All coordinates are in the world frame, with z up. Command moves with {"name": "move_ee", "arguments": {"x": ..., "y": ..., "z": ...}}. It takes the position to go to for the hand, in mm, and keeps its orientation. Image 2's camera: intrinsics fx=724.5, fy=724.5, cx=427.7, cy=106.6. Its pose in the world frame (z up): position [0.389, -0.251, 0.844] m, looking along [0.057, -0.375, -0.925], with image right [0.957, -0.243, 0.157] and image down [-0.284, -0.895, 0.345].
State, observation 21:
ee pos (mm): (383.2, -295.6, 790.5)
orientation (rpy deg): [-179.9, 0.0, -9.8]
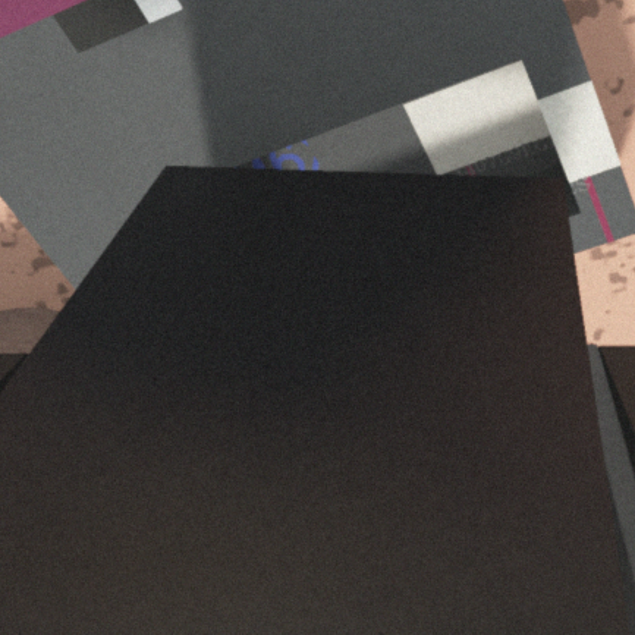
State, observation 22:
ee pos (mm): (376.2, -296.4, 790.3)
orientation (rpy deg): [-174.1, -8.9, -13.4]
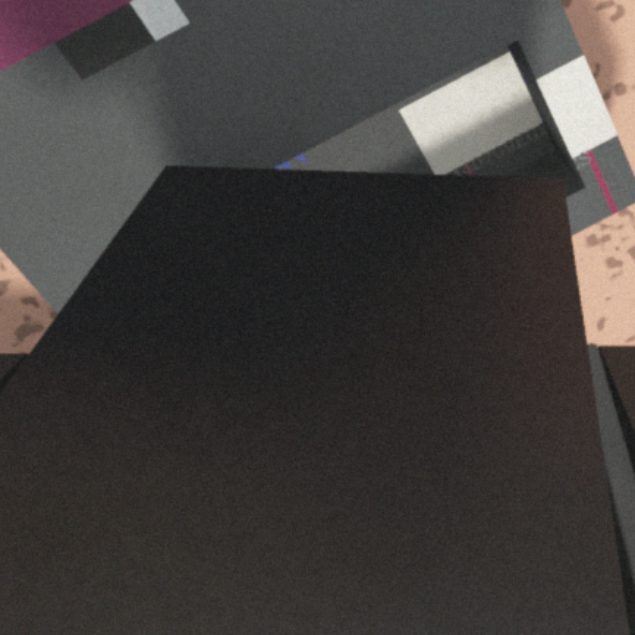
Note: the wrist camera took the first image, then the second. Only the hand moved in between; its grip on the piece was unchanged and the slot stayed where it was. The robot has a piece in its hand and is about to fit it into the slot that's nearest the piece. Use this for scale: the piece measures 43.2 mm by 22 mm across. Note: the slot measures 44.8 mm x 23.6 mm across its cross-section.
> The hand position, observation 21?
(383.2, -295.6, 790.5)
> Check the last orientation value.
[-174.1, -8.9, -13.4]
